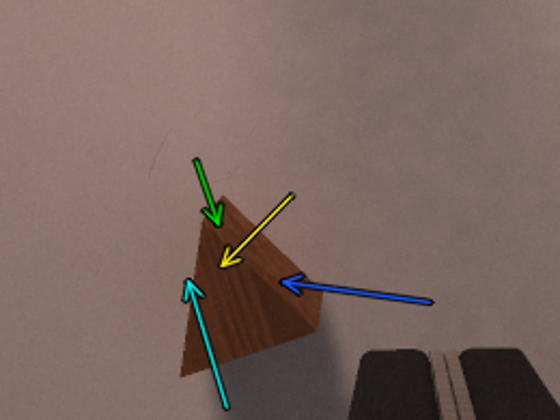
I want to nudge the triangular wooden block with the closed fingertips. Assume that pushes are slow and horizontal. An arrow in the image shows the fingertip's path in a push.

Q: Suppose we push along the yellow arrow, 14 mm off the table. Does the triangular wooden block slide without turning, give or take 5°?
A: No
